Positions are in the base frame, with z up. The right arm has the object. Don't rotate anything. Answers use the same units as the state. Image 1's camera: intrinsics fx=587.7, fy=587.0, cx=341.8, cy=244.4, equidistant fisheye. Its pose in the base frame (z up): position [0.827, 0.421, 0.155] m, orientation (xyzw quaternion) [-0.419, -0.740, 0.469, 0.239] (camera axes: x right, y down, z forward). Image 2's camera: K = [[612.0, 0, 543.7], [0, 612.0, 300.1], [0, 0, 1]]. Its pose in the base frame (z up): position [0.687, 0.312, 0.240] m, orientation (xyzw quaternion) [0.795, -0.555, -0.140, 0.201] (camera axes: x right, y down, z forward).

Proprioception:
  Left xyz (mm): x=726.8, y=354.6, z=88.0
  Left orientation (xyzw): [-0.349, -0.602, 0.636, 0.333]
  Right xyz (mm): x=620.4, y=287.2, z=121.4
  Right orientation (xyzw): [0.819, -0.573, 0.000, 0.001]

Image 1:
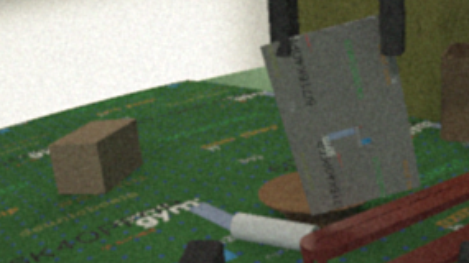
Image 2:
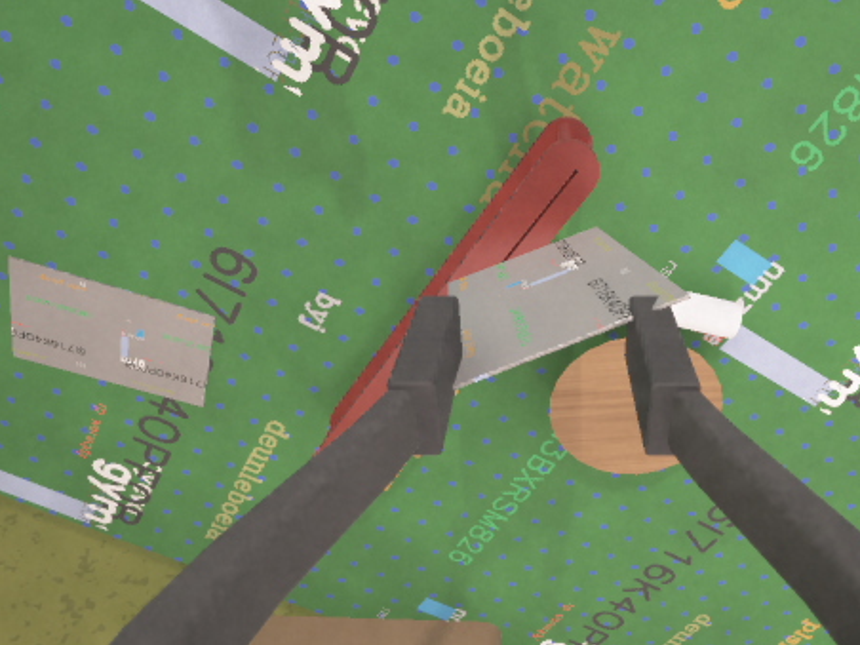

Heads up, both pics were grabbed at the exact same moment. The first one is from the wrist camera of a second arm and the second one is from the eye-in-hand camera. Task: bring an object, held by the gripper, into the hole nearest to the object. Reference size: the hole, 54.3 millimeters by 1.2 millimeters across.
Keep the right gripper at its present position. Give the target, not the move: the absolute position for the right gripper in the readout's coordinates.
x=620.4, y=287.2, z=121.4
